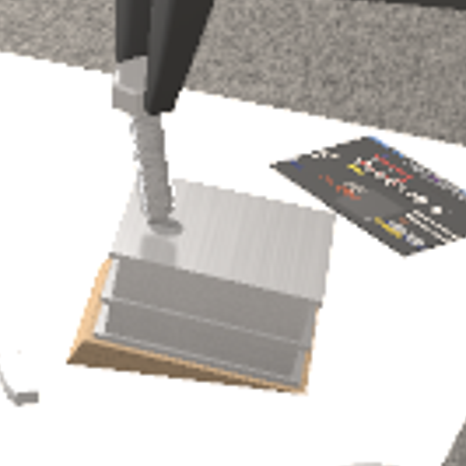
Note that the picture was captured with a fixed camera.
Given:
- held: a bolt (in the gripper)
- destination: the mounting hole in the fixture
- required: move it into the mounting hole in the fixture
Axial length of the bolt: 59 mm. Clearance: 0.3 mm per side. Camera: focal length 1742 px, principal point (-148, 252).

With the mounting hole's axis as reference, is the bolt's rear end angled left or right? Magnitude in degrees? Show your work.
Tip at (157, 209)
50 mm back along its center line: (143, 95)
If it were straight, that would be at (185, 81)
The difference has a component of 37.6 px left
At about 3.07 px/mm, that's 37.6 / 3.07 = 12.2 mm
Its rear end leans asin(12.2 / 50) = 14° that way, so its tip points right
=> left, 14 deg
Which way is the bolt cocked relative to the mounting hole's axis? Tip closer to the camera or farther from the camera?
farther
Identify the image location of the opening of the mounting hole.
(165, 226)
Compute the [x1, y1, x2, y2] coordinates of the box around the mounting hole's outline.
[147, 216, 183, 236]
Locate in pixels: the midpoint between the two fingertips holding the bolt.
(143, 96)
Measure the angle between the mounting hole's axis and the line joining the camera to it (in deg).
59 deg
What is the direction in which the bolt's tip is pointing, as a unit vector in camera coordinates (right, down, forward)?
[0.21, 0.73, 0.65]
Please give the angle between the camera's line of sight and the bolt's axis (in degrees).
49 deg
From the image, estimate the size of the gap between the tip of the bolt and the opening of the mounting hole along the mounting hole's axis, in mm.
8.1 mm
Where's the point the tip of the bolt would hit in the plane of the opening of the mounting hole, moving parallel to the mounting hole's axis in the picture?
(153, 228)
